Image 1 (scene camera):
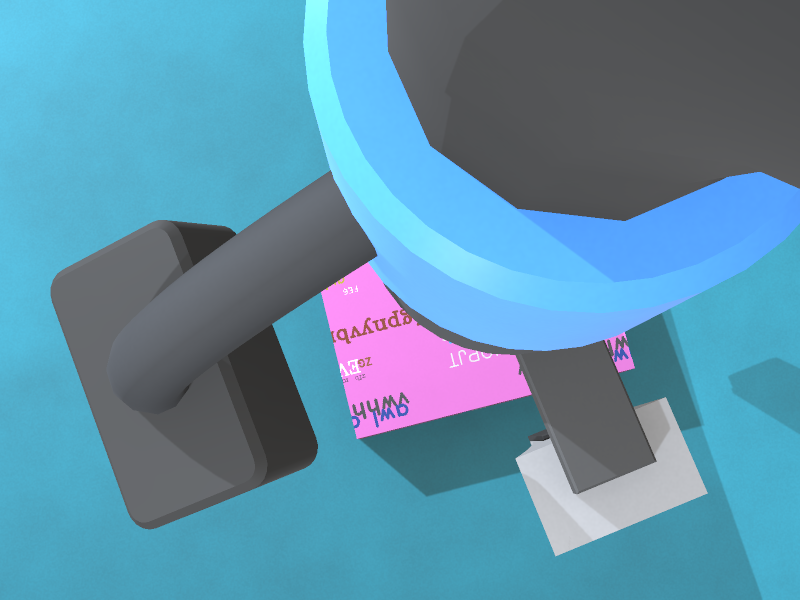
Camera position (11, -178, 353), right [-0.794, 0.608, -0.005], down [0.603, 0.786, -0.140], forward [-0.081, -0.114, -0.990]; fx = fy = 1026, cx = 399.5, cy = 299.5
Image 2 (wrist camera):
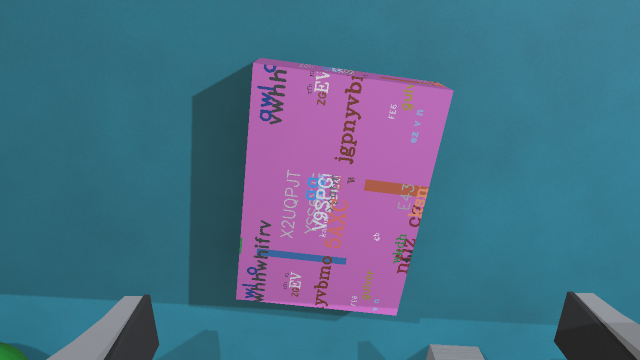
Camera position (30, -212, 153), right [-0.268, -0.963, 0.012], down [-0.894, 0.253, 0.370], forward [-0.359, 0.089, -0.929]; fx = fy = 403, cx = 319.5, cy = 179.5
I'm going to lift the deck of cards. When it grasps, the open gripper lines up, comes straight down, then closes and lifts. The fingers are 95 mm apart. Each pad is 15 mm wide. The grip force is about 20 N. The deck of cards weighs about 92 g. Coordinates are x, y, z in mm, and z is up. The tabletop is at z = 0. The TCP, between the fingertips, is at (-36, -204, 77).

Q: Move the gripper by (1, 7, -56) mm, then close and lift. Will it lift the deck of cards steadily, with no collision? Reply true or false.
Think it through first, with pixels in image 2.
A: Open fingertips: (192, 216) and (453, 214)
Their height above the table: 22 mm
Way in: clear.
Between the pads: nothing. They close 3 mm short of it.
Answer: false
